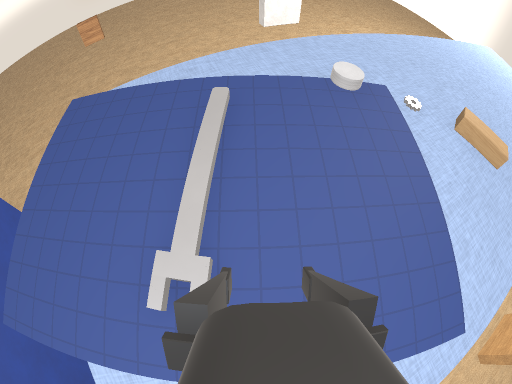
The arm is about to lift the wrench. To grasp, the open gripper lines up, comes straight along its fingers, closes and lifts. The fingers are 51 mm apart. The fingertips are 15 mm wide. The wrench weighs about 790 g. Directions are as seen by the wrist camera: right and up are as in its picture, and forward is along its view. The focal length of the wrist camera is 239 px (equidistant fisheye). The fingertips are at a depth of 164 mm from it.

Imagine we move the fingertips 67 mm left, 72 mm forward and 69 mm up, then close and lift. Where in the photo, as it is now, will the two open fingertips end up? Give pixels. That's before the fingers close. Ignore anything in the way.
[173, 185] and [222, 185]

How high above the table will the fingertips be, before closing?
9 mm

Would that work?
Yes.

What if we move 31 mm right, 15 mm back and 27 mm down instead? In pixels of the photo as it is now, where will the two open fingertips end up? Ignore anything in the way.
[274, 321] and [344, 315]

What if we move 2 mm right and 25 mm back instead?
[231, 292] and [312, 290]

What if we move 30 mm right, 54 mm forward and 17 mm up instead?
[269, 241] and [322, 240]

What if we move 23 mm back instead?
[228, 291] and [308, 289]

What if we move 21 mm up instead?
[231, 250] and [303, 250]
